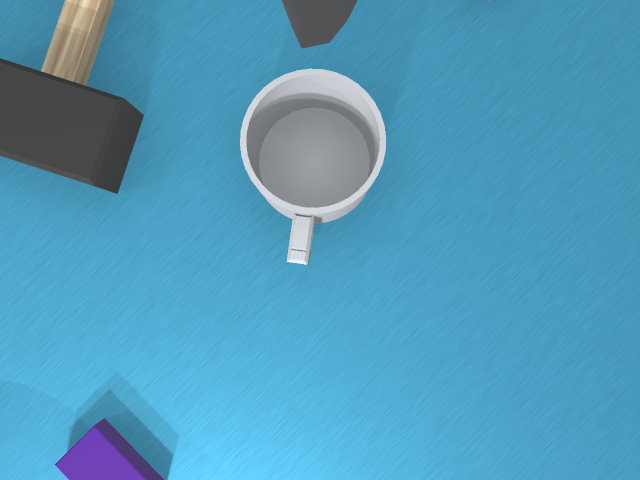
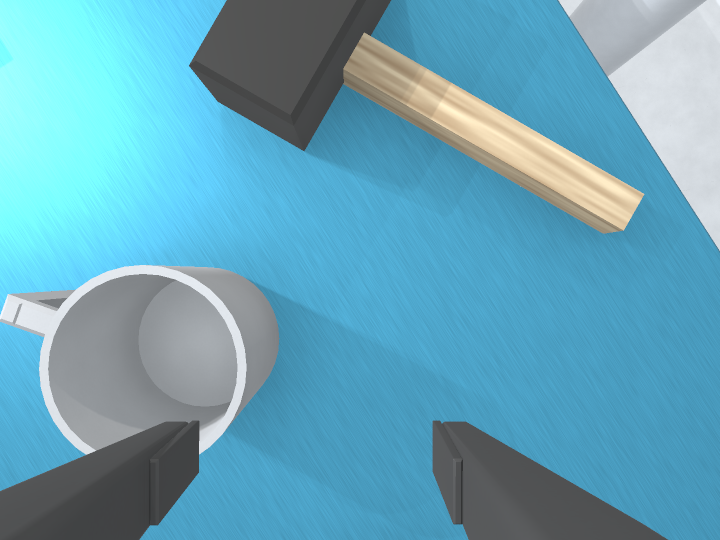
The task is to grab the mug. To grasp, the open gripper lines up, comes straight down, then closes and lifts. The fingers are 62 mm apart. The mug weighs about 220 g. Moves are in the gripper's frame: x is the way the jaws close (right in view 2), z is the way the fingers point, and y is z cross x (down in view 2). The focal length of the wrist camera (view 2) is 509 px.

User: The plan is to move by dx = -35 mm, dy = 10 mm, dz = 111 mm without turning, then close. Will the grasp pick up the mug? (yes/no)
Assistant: yes

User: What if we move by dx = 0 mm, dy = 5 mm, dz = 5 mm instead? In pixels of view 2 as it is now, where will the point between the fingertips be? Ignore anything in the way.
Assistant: (317, 458)

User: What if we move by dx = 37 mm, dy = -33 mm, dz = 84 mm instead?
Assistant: (417, 302)

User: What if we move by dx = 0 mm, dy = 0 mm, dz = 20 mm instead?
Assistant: (321, 424)
